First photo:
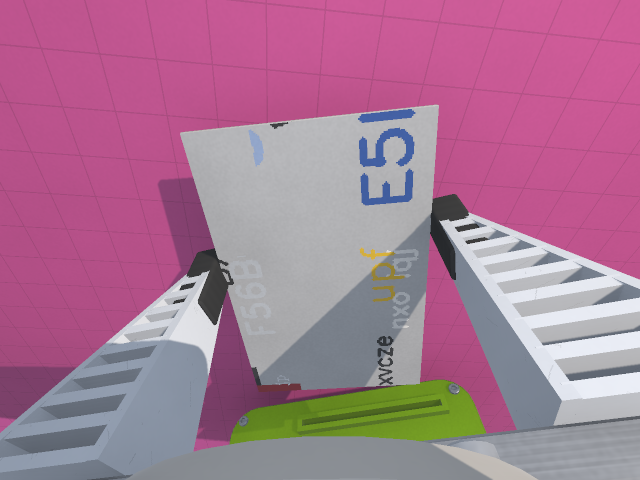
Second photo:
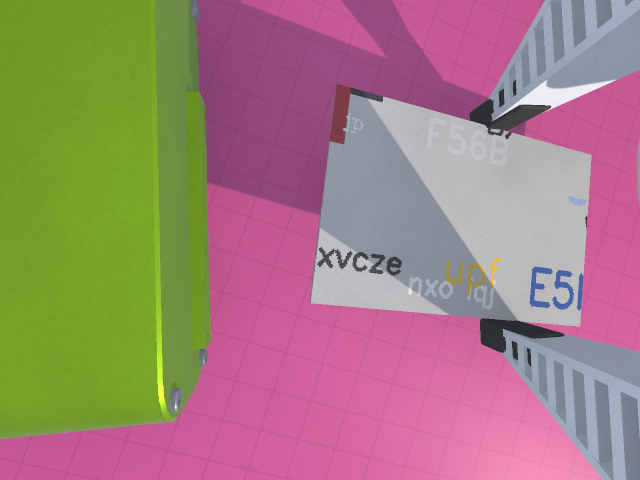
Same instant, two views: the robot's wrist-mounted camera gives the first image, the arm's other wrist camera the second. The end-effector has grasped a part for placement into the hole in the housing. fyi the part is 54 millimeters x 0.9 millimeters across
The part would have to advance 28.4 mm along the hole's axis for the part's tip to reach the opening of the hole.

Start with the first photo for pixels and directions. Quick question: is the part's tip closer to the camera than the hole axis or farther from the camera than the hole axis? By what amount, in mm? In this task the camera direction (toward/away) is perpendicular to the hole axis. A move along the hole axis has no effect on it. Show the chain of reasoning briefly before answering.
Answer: The first photo: tip at (337,387), hole at (369,412)
The second photo: tip at (323,191), hole at (205,220)
Let g be the gap along the axis, d the offset away from the first photo's camera, and s the offset to the right in the first photo
s ≈ -7.1 mm
In the first photo it looks 10.4 mm out along the axis: 0.43 g + 0.9 d + 0.05 s = 10.4
In the second photo it looks 27.2 mm out along the axis: 0.98 g + 0.19 d + 0.04 s = 27.2
Solving: g = 28.4 mm, d = -1.6 mm
Answer: 1.6 mm closer
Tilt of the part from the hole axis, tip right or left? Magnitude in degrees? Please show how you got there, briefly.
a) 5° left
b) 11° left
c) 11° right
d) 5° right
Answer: Tip at (337,387)
50 mm back along its center line: (323,263)
If it were straight, that would be at (291,284)
The difference has a component of 37.2 px right
At about 3.94 px/mm, that's 37.2 / 3.94 = 9.4 mm
Its back end leans asin(9.4 / 50) = 11° that way, so its tip points left
Answer: b
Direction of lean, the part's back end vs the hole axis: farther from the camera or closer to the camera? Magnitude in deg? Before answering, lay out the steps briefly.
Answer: If it were straight, the part would be seen about 31° from end-on
It's seen about 36° from end-on
Its back end leans 36 - 31 = 5° farther from the camera, so its tip points closer to the camera
Answer: 5° farther
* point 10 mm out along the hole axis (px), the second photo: (247,219)
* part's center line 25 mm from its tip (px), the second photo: (413,207)
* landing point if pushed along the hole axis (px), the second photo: (201,191)
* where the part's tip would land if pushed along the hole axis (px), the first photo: (354,424)
